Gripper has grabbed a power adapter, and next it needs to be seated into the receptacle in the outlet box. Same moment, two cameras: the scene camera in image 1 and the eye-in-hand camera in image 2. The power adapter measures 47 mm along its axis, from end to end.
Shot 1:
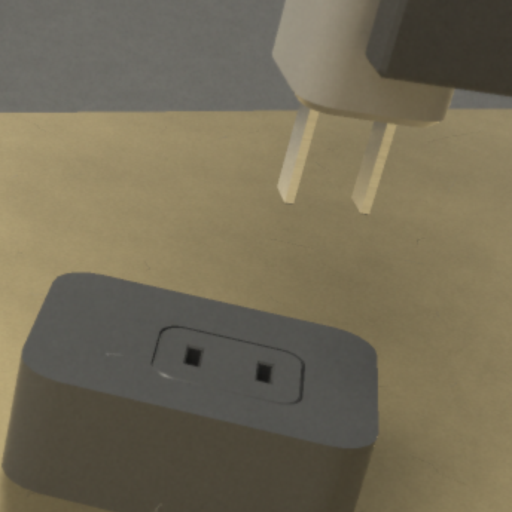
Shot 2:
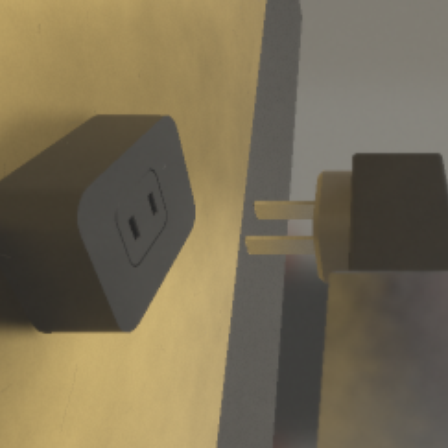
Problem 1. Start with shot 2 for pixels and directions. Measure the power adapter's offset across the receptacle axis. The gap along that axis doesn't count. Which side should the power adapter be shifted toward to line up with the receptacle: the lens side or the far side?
the far side
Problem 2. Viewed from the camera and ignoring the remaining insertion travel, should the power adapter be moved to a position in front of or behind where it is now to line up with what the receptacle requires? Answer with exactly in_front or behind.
behind
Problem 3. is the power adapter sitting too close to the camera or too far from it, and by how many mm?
too close to the camera, 7.7 mm
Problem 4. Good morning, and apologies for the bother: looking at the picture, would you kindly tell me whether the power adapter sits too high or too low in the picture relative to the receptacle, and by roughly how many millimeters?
Too low, by 3.0 mm
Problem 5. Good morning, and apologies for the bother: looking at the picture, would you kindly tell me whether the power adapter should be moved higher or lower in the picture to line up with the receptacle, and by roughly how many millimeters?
Higher, by 3.0 mm
